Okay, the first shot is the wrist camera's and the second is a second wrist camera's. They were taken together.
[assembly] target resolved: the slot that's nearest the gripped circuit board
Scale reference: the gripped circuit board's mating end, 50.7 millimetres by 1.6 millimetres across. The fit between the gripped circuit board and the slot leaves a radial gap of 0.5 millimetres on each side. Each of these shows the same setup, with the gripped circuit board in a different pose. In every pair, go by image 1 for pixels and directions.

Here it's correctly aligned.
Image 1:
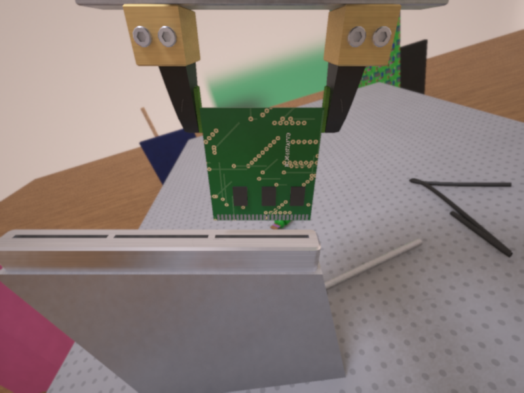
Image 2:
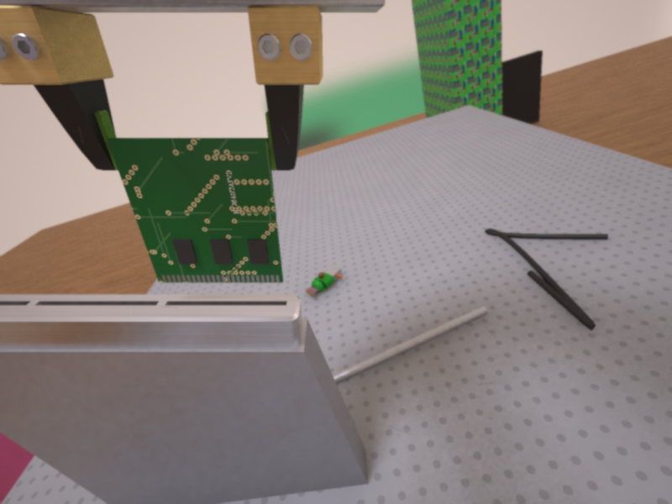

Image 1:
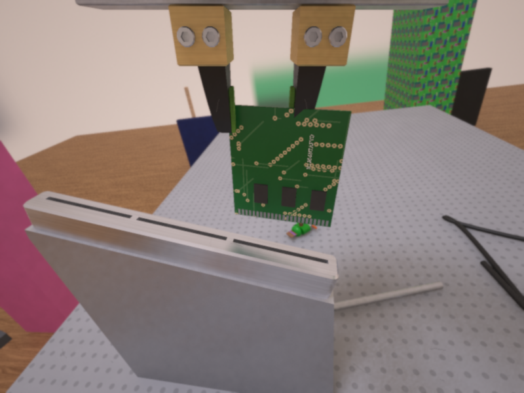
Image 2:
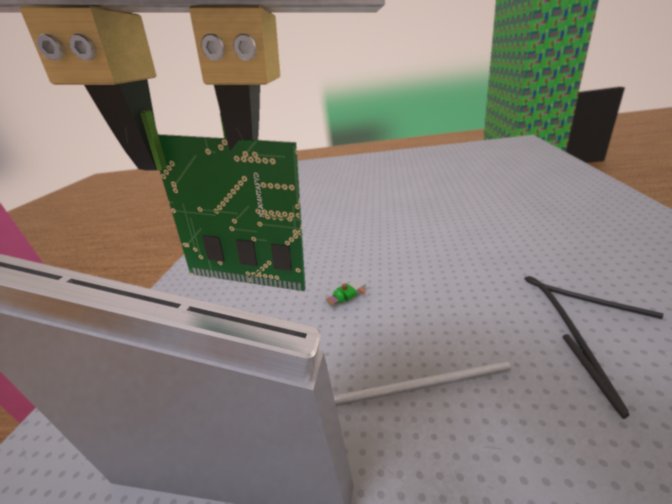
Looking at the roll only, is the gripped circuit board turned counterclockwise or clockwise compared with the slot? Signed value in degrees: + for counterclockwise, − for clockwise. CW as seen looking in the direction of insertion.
-3

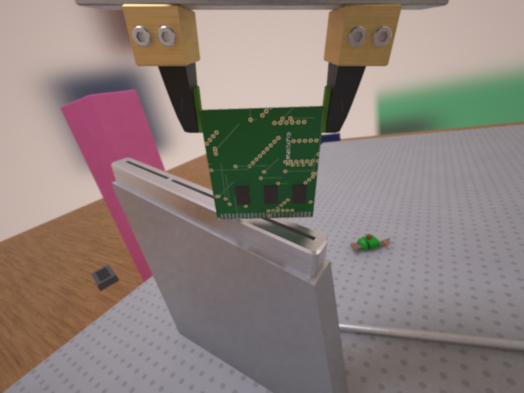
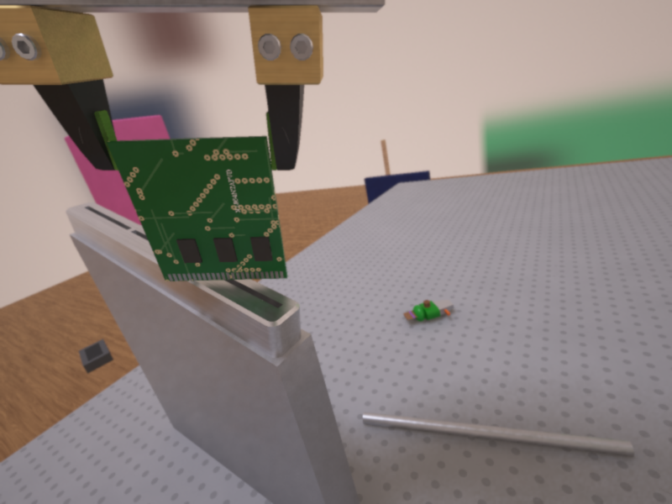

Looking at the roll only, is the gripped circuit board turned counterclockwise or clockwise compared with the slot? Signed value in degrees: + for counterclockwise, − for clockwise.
34

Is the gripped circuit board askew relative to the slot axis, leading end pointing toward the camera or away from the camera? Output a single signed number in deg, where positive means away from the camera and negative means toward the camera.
4
